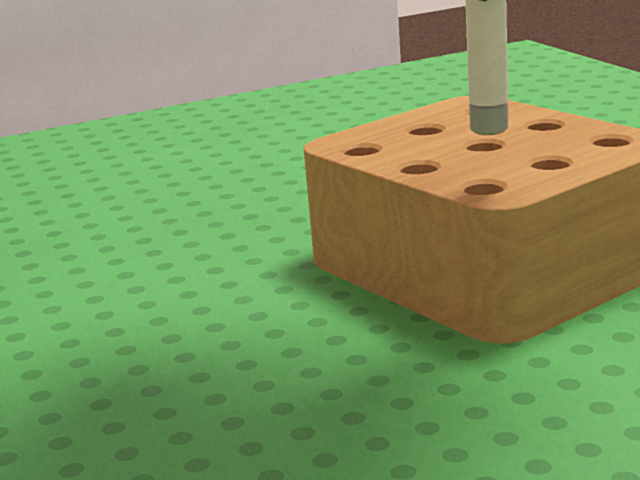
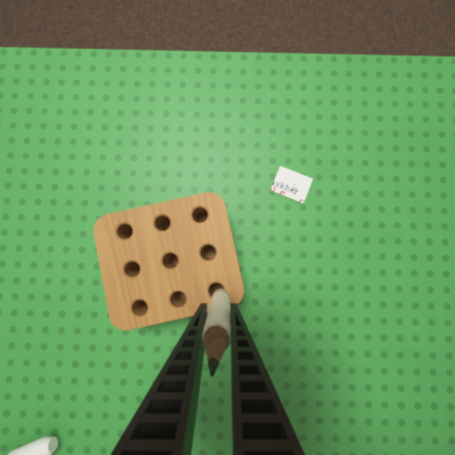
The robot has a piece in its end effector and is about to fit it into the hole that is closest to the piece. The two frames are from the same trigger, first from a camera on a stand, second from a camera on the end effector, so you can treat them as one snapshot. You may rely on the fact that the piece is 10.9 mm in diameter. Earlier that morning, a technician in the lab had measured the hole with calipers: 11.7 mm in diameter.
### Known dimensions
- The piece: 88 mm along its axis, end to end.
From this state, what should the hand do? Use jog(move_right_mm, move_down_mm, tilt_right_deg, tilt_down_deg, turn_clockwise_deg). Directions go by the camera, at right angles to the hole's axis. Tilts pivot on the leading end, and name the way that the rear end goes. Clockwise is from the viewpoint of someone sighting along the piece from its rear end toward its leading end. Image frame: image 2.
jog(-4.0, 0.0, 0, 0, 0)
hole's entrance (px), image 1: (483, 186)
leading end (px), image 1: (489, 130)
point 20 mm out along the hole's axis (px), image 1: (481, 120)
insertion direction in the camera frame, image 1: [0.08, 0.92, 0.38]
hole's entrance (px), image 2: (216, 291)
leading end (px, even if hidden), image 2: (221, 297)
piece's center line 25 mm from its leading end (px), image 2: (219, 308)
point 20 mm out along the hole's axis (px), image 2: (214, 297)
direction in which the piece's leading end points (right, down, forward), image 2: [0.00, 0.06, 1.00]
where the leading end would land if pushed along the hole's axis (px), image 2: (221, 291)
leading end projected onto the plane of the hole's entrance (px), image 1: (490, 190)
